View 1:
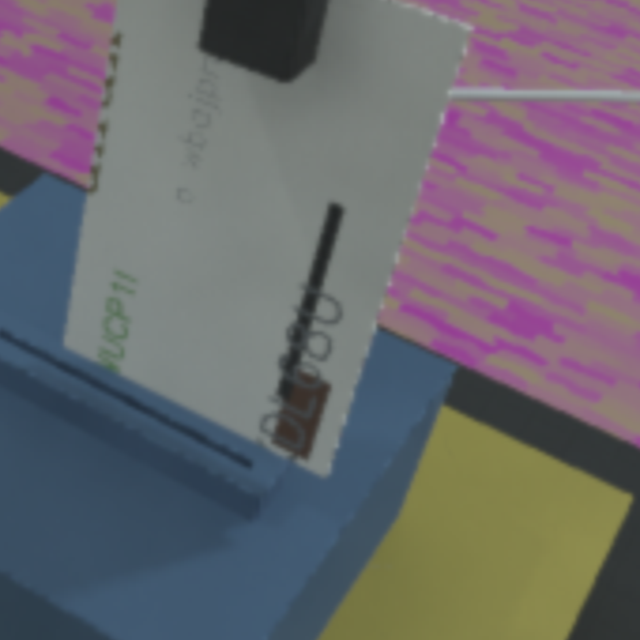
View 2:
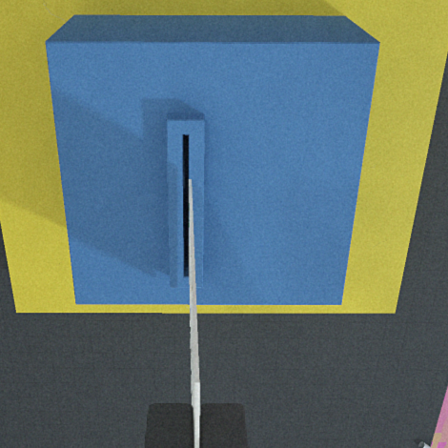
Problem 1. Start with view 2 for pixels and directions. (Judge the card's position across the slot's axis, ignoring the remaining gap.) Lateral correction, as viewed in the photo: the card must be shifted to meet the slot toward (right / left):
Left
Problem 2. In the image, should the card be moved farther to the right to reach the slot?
No
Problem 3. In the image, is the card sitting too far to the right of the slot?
Yes
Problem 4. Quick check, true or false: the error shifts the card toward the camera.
False
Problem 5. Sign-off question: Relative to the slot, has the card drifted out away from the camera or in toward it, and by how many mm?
Out away from the camera, 13 mm
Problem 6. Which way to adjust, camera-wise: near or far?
Near.
